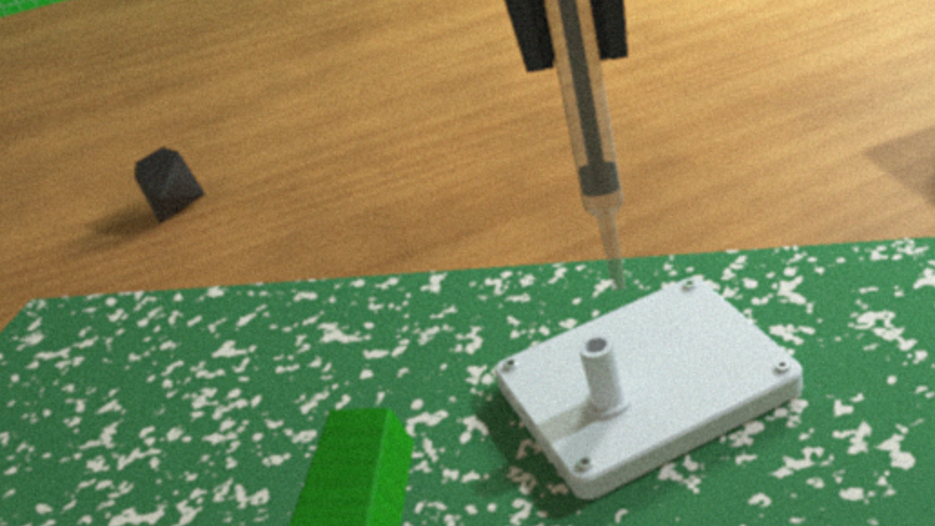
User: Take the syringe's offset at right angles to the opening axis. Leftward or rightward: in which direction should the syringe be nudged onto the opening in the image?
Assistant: Leftward
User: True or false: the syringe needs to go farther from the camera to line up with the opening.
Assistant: True
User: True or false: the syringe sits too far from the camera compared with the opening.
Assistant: False
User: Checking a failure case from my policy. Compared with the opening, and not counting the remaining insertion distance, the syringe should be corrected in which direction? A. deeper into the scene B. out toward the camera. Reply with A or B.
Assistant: A
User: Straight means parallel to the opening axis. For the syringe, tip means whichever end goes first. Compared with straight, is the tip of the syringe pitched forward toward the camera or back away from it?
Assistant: The tip is pitched forward toward the camera.
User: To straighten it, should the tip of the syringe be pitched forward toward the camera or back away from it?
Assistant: The tip should be pitched back away from the camera.
